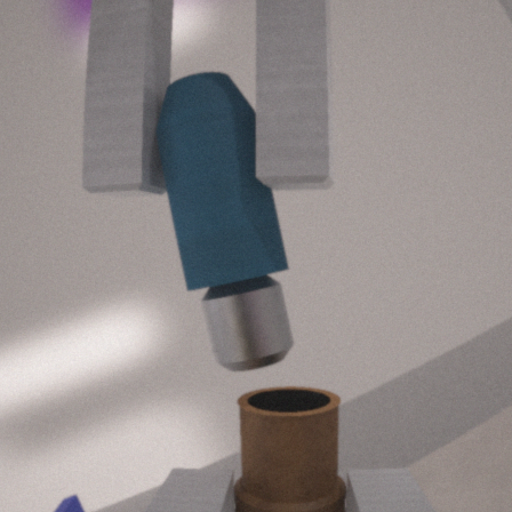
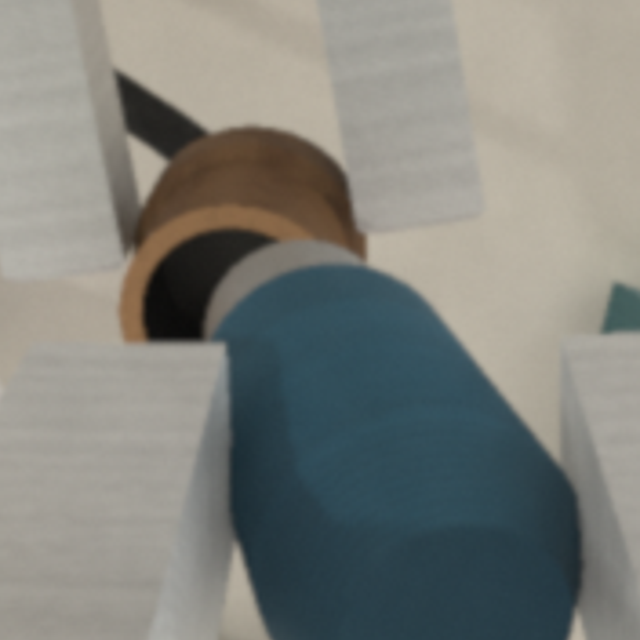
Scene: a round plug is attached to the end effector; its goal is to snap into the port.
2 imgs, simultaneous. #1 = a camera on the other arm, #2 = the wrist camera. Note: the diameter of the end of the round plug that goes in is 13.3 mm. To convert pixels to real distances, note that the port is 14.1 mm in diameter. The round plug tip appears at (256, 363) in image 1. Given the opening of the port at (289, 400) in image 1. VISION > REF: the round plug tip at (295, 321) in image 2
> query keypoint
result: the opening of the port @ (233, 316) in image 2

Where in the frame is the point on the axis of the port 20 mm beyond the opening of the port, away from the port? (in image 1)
(287, 281)
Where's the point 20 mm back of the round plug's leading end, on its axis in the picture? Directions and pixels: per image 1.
(230, 243)
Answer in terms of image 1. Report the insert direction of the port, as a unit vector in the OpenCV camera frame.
[0.01, 1.00, 0.08]
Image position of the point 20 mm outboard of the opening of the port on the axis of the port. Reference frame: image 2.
(208, 412)
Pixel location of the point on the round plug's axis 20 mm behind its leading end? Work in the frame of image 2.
(347, 421)
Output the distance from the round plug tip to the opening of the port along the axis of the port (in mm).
7 mm
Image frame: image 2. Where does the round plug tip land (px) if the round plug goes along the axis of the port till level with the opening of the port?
(299, 293)
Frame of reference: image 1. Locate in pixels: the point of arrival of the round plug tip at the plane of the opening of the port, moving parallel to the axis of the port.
(257, 402)
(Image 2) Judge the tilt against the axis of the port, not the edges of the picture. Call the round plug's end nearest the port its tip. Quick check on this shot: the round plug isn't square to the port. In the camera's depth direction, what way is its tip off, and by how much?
Away from the camera, 3°
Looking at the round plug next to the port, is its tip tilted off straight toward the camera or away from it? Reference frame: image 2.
Its tip is tilted off away from the camera.
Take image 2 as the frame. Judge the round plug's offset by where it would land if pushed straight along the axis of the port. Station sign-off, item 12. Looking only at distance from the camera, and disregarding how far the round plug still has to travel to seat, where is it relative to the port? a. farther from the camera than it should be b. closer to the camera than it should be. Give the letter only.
b
